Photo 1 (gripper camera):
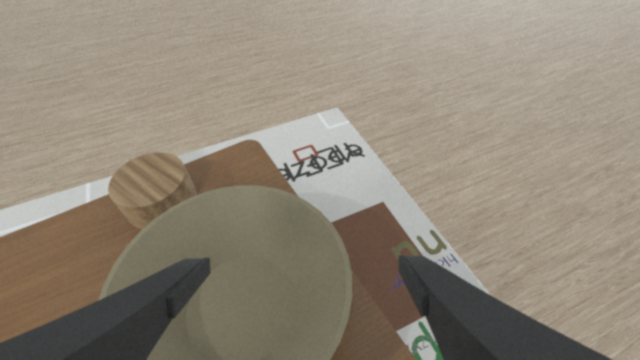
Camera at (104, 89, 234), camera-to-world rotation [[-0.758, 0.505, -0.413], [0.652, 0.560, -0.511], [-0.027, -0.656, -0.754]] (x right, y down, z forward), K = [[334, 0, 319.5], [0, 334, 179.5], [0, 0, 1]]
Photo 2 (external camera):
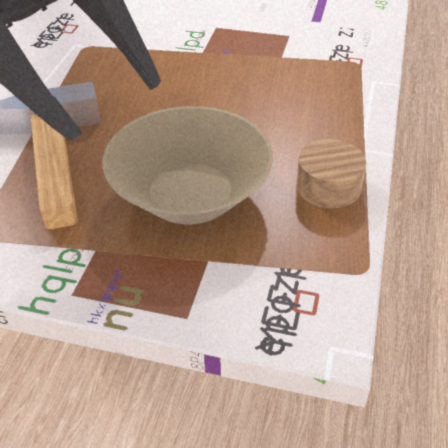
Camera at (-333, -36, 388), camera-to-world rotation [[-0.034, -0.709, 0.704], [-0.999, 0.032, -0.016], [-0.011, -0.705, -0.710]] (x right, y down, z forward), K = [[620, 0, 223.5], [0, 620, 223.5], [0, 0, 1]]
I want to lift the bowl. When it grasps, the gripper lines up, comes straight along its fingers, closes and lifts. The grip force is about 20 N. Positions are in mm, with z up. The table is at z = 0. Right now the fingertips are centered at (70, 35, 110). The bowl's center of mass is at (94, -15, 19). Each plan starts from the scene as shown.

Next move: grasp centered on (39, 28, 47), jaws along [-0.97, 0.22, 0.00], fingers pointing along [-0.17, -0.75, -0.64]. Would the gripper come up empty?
Yes.

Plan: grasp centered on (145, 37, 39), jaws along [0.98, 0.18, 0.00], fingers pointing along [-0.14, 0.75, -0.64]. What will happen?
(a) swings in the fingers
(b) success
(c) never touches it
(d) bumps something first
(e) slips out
a

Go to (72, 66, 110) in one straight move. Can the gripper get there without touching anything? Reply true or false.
true

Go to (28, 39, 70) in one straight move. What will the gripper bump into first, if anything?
Nothing
